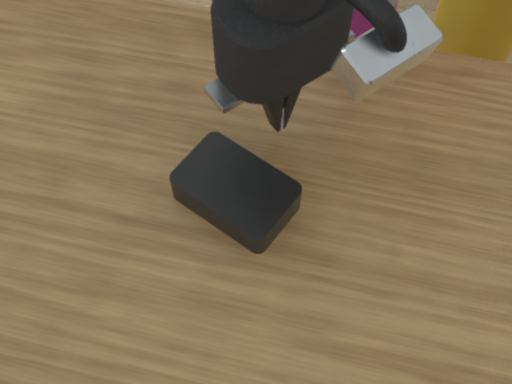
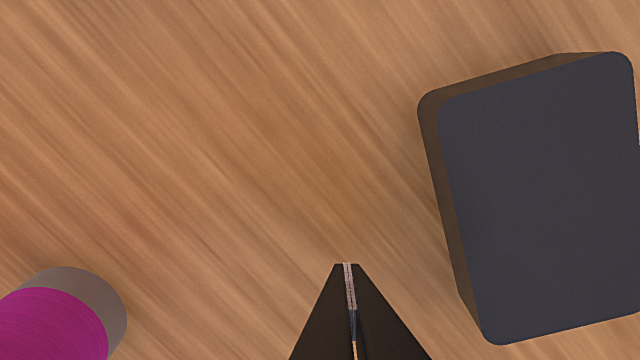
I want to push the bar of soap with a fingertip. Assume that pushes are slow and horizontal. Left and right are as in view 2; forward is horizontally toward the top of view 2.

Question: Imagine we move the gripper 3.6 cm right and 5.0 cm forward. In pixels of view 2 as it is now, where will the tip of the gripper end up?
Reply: [464, 132]

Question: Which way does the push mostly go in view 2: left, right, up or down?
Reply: up

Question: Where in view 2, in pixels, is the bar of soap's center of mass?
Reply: [530, 200]

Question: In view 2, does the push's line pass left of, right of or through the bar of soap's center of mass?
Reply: Left of it

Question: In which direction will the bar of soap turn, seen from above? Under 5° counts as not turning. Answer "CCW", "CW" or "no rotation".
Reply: CW

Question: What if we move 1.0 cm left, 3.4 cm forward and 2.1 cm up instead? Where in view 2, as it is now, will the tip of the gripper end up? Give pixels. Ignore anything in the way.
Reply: [318, 203]

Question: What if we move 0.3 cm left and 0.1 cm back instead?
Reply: [338, 277]
